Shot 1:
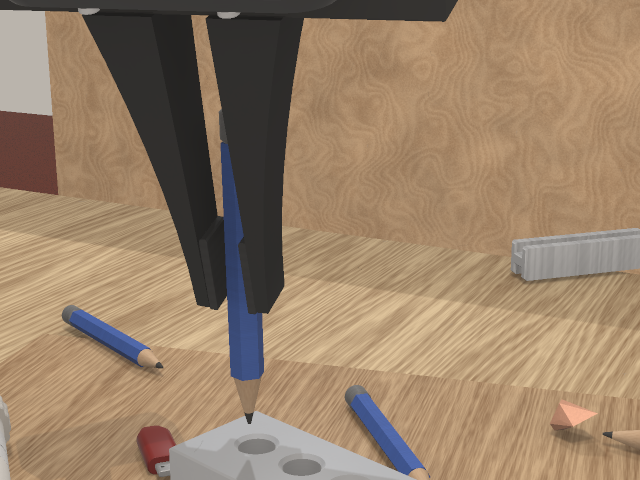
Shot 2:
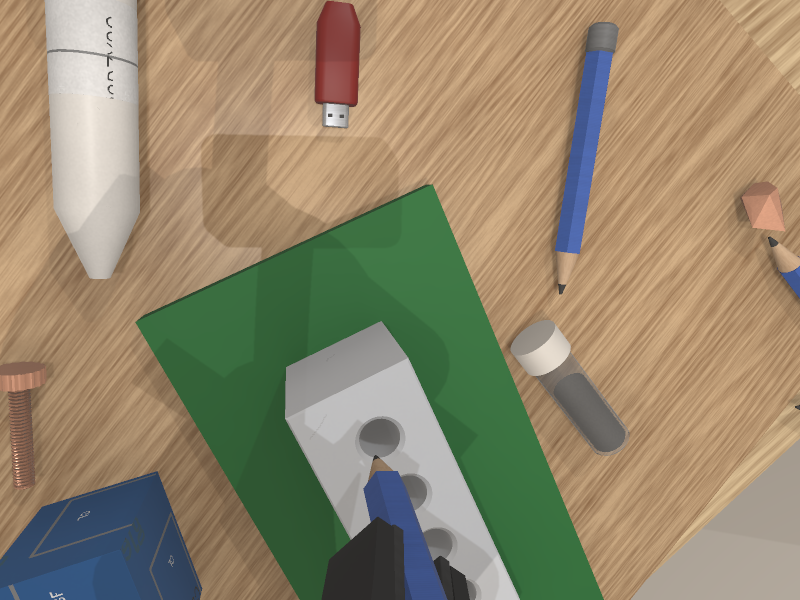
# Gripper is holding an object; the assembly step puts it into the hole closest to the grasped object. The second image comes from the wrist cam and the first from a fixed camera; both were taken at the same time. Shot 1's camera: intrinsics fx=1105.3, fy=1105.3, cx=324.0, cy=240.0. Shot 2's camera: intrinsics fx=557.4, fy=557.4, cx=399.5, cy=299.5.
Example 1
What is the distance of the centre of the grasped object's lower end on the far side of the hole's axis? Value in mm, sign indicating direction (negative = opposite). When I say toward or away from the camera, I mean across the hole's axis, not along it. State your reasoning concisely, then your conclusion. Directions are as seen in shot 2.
Shot 2: leading end at (375, 456), hole at (380, 440)
Shot 1: leading end at (249, 423), hole at (256, 443)
Let g be the gap along the axis, d the offset away from shot 2's camera, and s the offset to the right in shot 2
s ≈ -2.6 mm
In shot 2 it looks 3.3 mm out along the axis: 0.44 g + 0.9 d + 0.02 s = 3.3
In shot 1 it looks 5.8 mm out along the axis: 0.89 g - 0.37 d + 0.27 s = 5.8
Solving: g = 7.4 mm, d = 0.1 mm
=> 0.1
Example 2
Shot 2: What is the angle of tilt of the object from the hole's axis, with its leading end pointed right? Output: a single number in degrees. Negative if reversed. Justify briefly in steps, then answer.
Leading end at (375, 456)
30 mm back along its center line: (396, 526)
If it were straight, that would be at (398, 526)
The difference has a component of 2.2 px left
At about 5.12 px/mm, that's 2.2 / 5.12 = 0.4 mm
Its back end leans asin(0.4 / 30) = 1° that way, so its leading end points right
=> 1
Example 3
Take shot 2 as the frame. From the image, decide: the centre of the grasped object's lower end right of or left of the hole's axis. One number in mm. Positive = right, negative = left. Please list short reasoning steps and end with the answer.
Leading end at (375, 456), hole at (380, 440)
Gap along the axis ≈ 7.3 mm
Pushed straight in, it lands at (371, 444)
Its miss has a component of 9.8 px left
Scale that way ≈ 3.84 px/mm
Offset = 9.8 / 3.84 = 2.6 mm
=> -2.6
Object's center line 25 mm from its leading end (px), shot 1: (246, 343)
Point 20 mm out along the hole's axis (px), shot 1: (255, 380)
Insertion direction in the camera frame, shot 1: [0.00, 0.96, 0.28]
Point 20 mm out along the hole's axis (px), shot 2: (394, 477)
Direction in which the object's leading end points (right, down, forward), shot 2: [-0.18, -0.19, 0.97]
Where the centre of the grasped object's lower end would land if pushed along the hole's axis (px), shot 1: (249, 446)
